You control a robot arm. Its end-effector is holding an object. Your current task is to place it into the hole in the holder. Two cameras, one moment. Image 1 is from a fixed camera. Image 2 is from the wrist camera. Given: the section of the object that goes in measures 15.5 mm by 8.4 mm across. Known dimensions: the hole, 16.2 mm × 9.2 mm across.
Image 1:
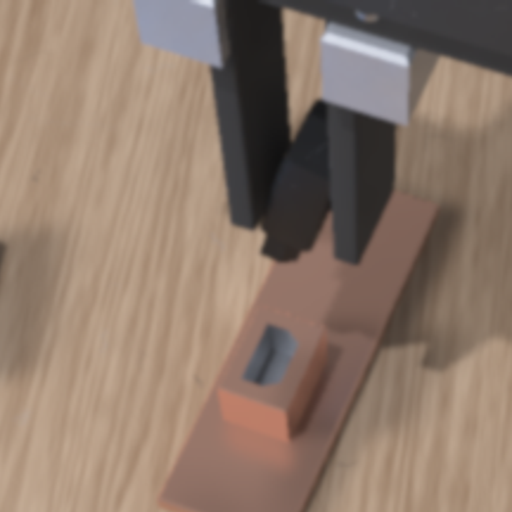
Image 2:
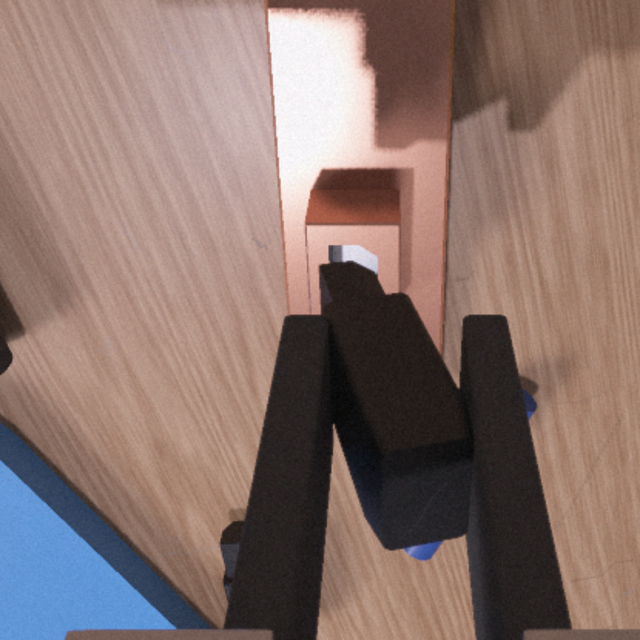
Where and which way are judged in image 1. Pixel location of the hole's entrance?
(271, 357)

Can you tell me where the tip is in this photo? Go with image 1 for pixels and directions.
(289, 233)

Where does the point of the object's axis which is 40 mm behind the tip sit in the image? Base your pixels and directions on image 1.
(324, 146)

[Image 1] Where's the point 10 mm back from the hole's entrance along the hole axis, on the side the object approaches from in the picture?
(269, 335)

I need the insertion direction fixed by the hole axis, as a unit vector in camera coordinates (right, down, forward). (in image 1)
[0.05, 0.38, 0.92]

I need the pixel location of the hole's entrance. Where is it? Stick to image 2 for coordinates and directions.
(354, 284)

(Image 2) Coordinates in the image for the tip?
(347, 305)

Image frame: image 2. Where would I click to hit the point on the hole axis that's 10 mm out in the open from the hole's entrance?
(352, 310)

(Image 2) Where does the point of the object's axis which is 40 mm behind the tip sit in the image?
(421, 480)

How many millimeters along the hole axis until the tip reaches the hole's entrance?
32.4 mm

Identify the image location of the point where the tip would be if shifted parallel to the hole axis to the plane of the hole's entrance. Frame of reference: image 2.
(354, 215)

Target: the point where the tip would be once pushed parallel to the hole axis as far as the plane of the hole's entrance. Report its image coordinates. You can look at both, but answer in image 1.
(296, 310)

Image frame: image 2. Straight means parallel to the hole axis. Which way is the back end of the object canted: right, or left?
It's canted right.

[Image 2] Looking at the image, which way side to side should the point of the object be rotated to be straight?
Right

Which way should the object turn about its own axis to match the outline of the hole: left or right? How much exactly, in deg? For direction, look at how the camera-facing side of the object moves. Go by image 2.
0 deg

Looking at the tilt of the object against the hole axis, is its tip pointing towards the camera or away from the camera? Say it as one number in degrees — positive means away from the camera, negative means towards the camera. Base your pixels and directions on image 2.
-1

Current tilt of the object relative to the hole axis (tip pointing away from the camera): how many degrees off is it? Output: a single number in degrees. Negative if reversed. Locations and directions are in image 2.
-1

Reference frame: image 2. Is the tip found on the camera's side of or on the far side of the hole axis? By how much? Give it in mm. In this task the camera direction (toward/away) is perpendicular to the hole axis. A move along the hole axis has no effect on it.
camera's side, 13.9 mm

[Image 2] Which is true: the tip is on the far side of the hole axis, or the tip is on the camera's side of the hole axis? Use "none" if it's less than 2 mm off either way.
camera's side

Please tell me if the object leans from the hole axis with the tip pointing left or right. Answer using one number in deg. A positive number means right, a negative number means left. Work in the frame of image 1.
-12
